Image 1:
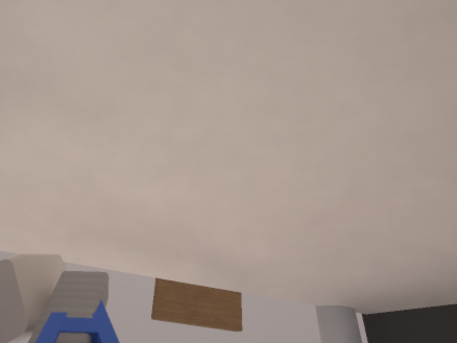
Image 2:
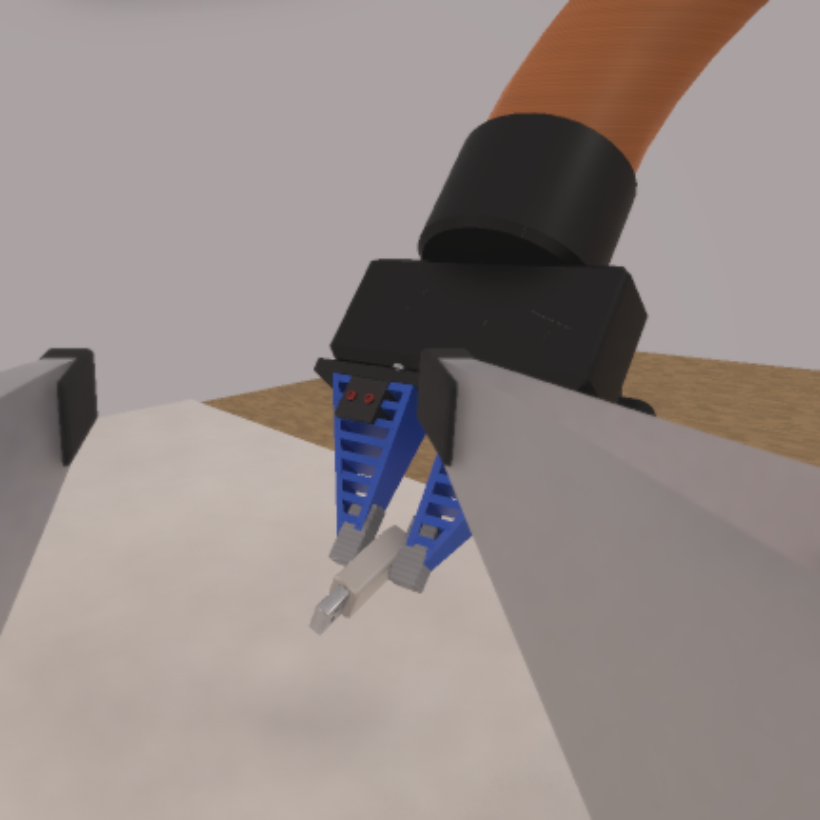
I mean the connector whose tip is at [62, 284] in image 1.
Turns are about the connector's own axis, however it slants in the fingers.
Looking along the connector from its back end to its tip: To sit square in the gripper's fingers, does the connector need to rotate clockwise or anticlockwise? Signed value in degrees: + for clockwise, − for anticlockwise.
28

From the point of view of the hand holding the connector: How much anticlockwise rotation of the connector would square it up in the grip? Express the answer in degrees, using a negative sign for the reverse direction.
-28

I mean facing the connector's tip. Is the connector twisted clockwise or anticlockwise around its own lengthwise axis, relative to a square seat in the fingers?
Clockwise
